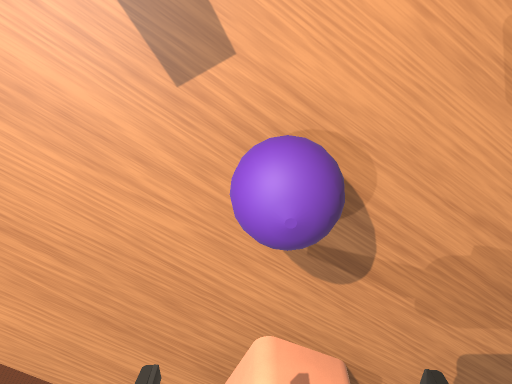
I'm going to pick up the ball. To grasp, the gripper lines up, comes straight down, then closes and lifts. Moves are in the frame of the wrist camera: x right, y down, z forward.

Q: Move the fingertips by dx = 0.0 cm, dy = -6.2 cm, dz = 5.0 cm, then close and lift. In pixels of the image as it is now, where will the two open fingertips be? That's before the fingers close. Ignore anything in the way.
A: [188, 200] and [374, 202]

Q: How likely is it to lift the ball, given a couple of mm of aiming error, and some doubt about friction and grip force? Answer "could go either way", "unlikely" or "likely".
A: could go either way

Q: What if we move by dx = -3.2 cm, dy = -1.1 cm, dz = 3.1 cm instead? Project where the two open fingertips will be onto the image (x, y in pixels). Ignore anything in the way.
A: [110, 310] and [317, 313]

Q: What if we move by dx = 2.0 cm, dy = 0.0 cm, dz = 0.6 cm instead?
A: [215, 362] and [465, 366]

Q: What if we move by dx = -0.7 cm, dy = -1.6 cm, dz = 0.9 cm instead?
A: [150, 319] and [393, 322]
